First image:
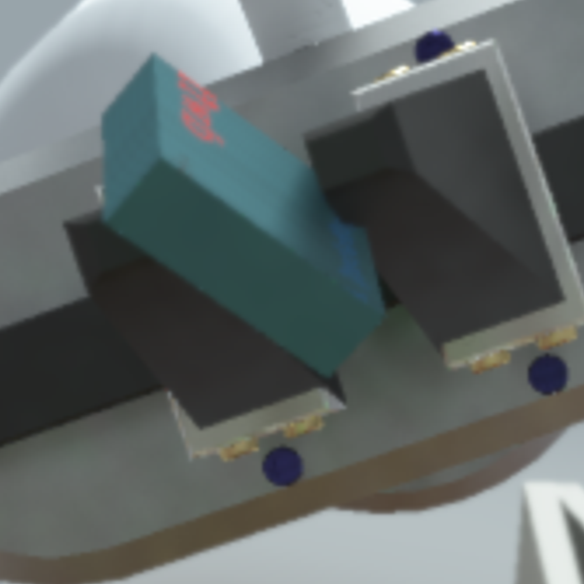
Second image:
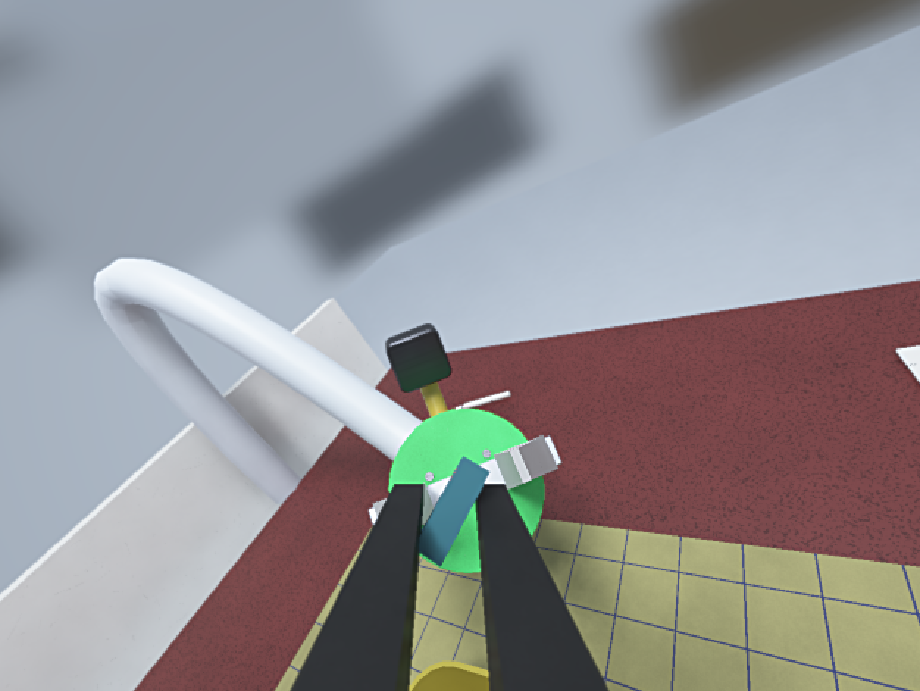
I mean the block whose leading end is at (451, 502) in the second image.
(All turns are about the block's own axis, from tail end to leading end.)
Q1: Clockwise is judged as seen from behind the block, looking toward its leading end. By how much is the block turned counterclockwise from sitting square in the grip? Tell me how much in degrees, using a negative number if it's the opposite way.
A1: -30
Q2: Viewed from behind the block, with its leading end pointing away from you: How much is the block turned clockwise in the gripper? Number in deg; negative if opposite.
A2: +30
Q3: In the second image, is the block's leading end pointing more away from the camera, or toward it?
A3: away
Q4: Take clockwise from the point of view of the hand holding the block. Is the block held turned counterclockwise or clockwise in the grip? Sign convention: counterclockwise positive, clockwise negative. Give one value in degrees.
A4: -30
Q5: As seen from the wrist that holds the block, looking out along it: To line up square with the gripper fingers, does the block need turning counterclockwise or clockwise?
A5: counterclockwise
